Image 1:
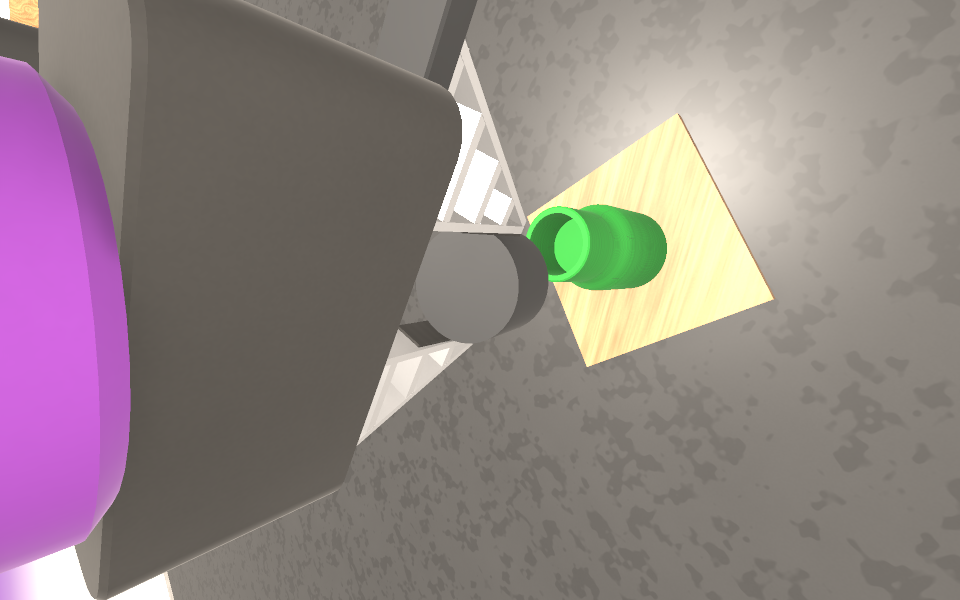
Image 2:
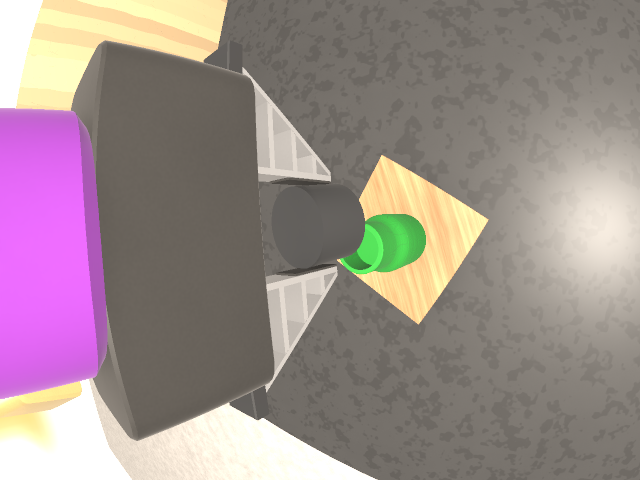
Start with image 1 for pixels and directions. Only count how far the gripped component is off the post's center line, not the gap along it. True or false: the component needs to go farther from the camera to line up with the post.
False

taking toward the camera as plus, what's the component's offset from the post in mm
-7.0 mm

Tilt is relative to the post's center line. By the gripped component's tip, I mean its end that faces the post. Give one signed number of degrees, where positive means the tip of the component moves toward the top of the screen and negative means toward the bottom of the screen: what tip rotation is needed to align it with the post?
-2

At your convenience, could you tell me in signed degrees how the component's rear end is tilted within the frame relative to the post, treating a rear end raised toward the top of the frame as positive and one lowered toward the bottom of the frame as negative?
-2°

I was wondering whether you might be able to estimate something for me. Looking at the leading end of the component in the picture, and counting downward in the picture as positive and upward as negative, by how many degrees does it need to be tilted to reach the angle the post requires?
+2°

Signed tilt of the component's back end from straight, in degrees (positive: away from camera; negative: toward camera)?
-14°

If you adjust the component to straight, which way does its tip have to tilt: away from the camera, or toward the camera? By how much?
Toward the camera, 14 degrees

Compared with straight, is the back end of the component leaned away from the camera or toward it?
Toward the camera

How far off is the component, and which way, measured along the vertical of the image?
11.9 mm toward the bottom
